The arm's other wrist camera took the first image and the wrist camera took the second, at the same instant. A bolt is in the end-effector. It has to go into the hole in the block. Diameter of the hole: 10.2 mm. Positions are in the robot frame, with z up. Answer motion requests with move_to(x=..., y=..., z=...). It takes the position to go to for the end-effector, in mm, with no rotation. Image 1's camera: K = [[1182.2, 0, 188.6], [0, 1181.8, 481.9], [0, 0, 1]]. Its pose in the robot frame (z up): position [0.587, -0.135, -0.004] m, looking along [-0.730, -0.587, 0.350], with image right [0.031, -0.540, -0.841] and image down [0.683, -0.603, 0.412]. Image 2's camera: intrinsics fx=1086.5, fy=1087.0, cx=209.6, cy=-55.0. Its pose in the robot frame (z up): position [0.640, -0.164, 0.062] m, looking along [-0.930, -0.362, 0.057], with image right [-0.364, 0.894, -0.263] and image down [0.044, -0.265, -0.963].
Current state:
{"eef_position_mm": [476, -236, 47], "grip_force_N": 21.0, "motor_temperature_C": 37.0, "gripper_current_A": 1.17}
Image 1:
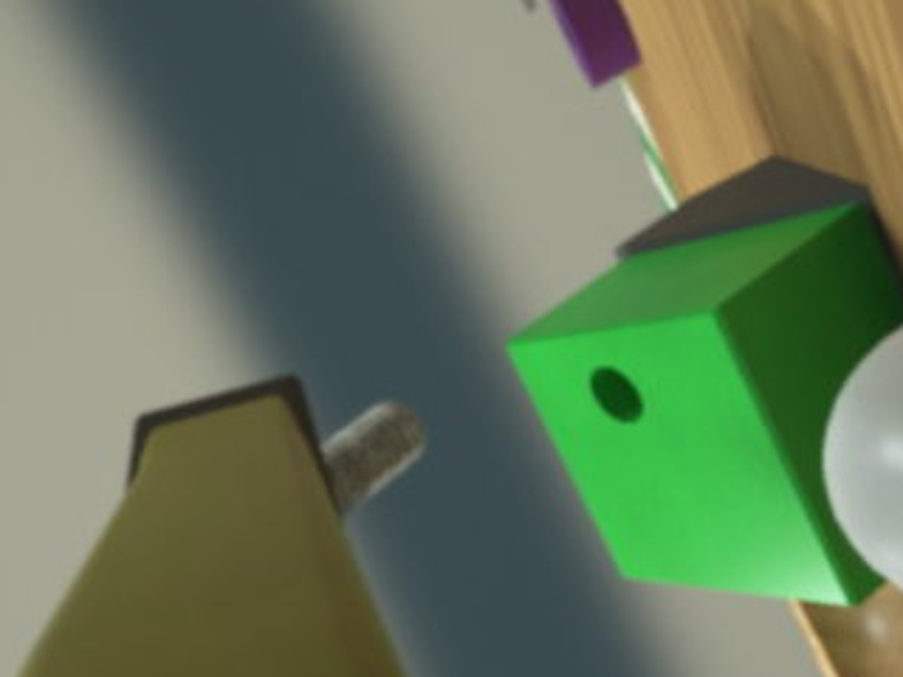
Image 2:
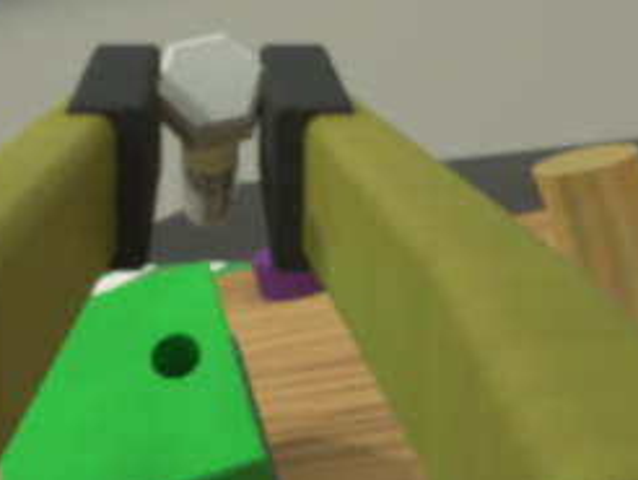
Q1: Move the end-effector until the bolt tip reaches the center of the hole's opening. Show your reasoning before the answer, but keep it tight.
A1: Now at [476, -236, 47]
Move by [-8, -19, -29]
x: 476 - 8 = 468
y: -236 - 19 = -255
z: 47 - 29 = 18
Answer: move_to(x=468, y=-255, z=18)
